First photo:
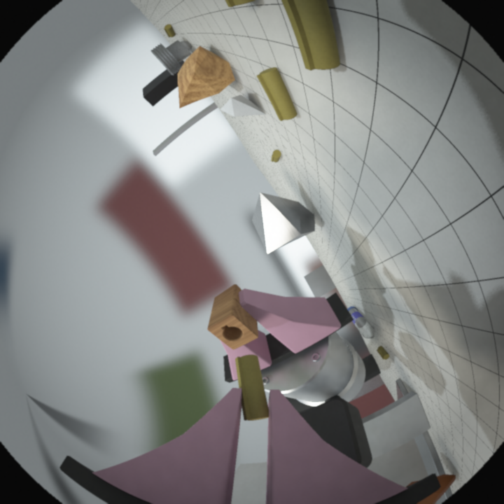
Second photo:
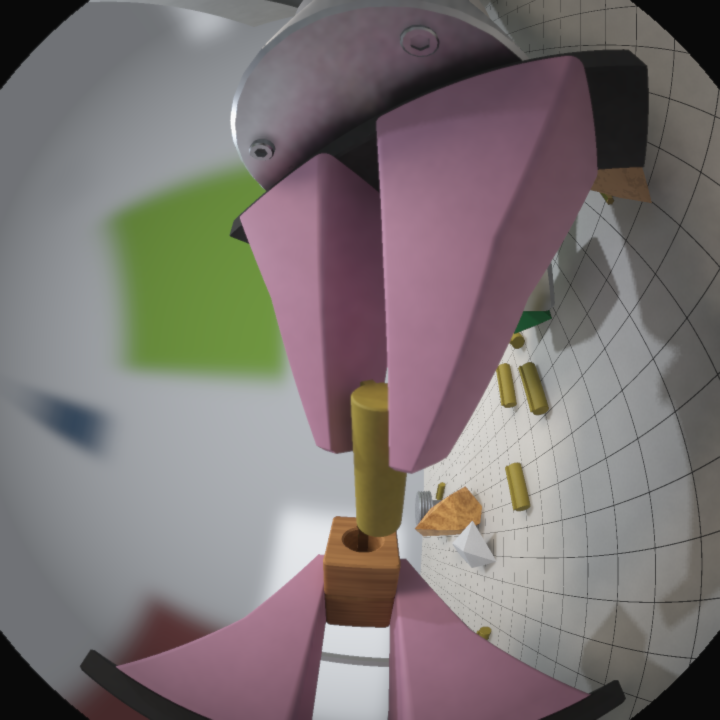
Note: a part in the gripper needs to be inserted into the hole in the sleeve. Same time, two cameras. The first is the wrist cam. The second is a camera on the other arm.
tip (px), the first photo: (248, 358)
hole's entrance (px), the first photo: (233, 334)
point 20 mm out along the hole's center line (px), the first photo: (230, 373)
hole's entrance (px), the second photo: (363, 539)
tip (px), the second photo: (379, 520)
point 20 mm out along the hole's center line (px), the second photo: (367, 455)
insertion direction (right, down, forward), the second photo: [-0.04, 1.00, 0.06]
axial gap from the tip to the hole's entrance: 10 mm
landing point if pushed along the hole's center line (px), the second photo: (375, 560)
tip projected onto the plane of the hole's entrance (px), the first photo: (247, 339)

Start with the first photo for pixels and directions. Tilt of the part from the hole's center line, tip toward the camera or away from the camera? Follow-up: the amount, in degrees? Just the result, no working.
14° toward

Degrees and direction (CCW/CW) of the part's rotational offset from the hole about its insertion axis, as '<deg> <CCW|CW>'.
24 CCW

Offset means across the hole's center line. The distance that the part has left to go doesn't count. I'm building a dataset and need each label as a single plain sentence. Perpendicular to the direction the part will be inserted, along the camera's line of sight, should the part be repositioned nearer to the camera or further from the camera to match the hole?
It should be repositioned nearer to the camera.

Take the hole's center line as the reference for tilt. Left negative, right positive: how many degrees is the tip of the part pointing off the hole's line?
-8°

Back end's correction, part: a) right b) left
b
